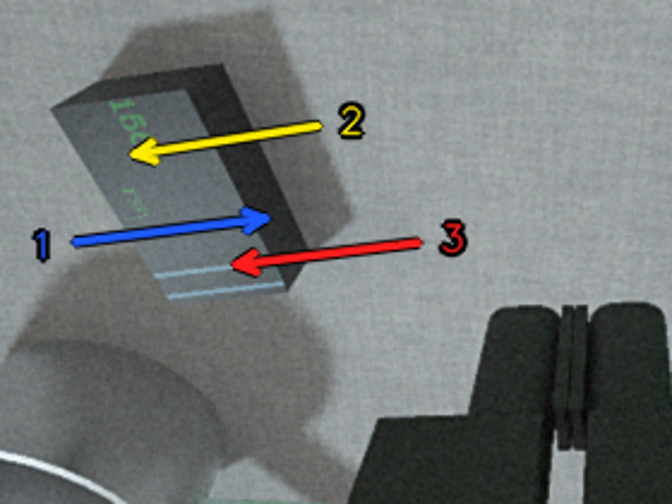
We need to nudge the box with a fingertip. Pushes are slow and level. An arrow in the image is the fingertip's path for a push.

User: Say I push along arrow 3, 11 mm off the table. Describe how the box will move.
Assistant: It slides, and turns clockwise by about 40° (seen from above).
